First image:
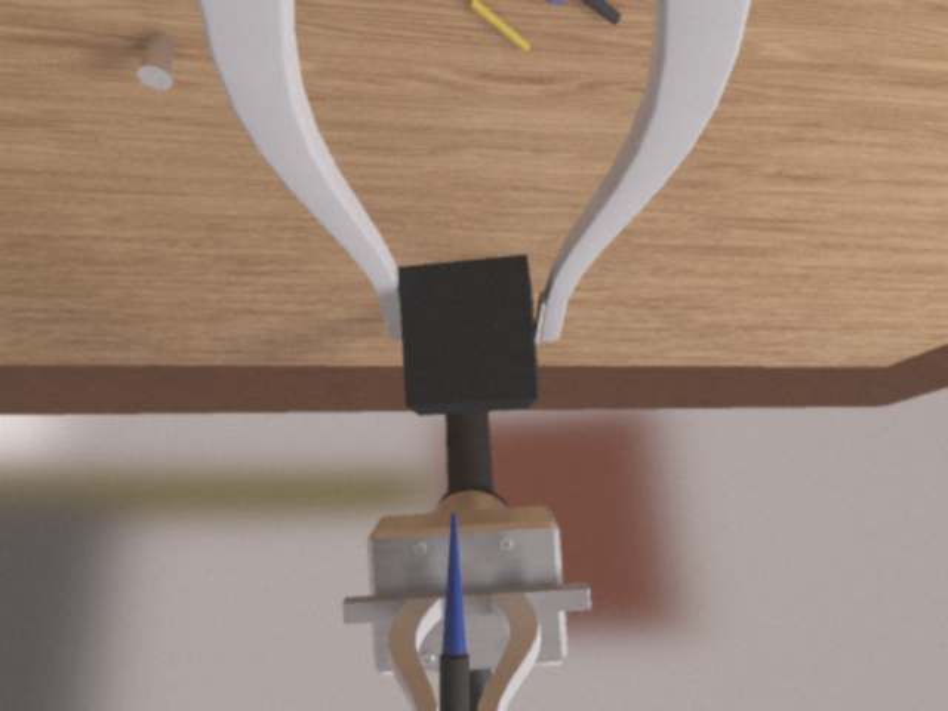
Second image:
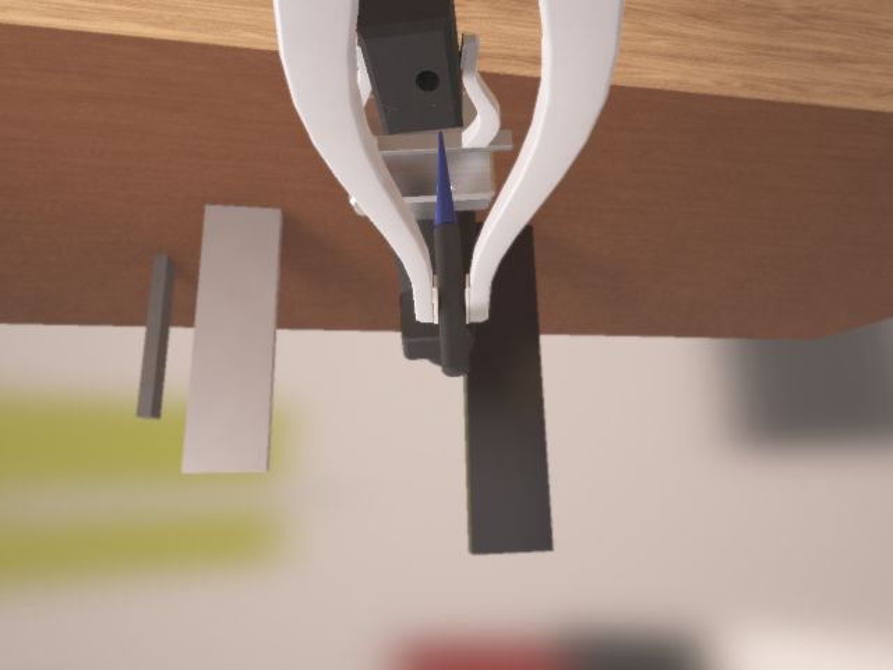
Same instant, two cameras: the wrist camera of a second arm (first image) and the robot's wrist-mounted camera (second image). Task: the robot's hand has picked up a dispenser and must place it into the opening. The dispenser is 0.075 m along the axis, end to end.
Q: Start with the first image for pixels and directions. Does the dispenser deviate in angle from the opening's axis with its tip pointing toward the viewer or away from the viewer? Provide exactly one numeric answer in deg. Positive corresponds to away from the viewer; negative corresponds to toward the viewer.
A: 10
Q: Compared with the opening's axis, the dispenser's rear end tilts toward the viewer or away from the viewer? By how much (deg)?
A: 10° toward
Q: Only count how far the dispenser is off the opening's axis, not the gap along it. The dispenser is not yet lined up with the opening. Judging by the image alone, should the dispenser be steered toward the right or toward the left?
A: Toward the right
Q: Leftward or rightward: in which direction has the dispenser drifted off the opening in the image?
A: Leftward
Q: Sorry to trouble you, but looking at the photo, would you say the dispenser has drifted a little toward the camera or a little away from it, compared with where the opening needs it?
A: away
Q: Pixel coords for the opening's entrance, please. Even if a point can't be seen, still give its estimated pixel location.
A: (463, 411)
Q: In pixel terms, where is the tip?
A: (453, 513)
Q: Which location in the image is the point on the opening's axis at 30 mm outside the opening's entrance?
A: (471, 531)
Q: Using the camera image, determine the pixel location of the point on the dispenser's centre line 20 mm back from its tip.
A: (454, 597)
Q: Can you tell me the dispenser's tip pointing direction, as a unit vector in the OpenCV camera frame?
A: [-0.01, -0.97, 0.25]
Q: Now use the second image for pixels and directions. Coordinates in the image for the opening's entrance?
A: (427, 81)
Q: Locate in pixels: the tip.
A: (440, 132)
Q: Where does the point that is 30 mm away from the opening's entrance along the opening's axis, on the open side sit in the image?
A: (426, 147)
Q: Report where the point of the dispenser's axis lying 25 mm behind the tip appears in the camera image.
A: (445, 205)
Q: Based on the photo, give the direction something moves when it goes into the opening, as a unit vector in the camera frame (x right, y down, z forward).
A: [0.00, -0.88, 0.47]
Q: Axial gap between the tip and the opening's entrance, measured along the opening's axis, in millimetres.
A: 25.6 mm
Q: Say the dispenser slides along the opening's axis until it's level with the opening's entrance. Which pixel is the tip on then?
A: (440, 76)
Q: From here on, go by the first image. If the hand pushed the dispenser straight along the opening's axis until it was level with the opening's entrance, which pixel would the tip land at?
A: (447, 412)
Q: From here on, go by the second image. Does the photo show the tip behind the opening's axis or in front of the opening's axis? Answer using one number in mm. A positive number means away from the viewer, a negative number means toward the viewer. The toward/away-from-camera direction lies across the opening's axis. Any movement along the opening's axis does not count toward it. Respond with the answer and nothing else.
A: -1.8
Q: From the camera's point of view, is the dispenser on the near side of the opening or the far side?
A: The near side.
